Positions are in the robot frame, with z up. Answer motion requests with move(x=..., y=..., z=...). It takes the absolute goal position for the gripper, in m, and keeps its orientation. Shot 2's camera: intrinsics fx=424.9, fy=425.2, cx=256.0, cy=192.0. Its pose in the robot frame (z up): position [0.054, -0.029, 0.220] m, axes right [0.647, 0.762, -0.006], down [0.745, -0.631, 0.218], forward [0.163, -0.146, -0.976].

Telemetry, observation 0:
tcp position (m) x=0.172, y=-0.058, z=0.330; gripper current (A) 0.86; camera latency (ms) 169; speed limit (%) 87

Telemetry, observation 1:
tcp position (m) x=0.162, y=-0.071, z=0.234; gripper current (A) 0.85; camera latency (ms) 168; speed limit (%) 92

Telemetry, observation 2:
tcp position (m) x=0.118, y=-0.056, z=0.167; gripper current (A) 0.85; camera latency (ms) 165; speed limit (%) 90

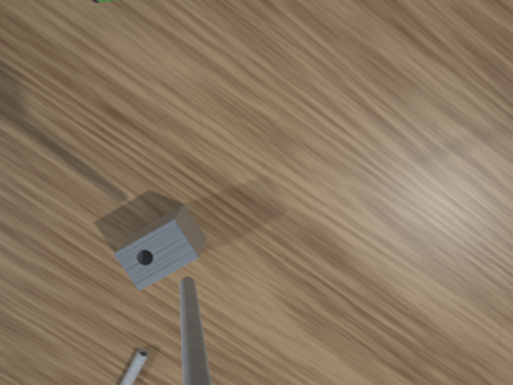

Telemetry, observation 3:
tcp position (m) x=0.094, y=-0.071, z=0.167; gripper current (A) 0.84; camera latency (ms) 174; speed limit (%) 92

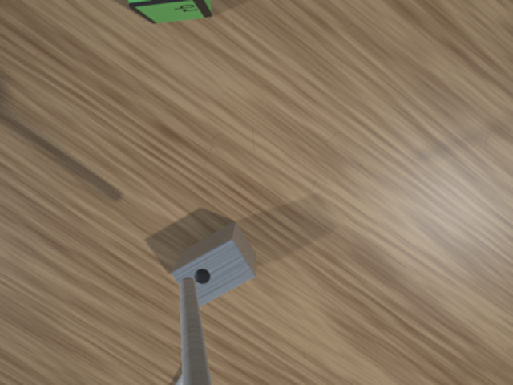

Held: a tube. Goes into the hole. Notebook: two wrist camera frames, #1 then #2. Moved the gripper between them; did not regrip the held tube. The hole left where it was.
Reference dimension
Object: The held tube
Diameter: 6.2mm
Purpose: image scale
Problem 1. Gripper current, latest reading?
0.84 A
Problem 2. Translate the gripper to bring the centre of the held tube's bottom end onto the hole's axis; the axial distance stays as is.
move(x=0.105, y=-0.080, z=0.167)
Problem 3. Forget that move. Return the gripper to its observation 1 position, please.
move(x=0.162, y=-0.071, z=0.234)
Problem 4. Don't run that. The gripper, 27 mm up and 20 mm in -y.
move(x=0.094, y=-0.091, z=0.194)
